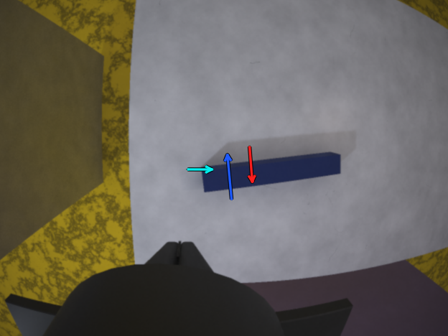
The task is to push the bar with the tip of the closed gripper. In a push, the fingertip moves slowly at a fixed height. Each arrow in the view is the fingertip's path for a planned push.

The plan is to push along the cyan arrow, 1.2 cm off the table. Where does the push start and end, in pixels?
From (188, 169) to (211, 169)

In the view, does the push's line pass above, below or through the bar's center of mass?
Through it

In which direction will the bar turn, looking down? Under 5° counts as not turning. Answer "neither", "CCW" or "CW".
neither
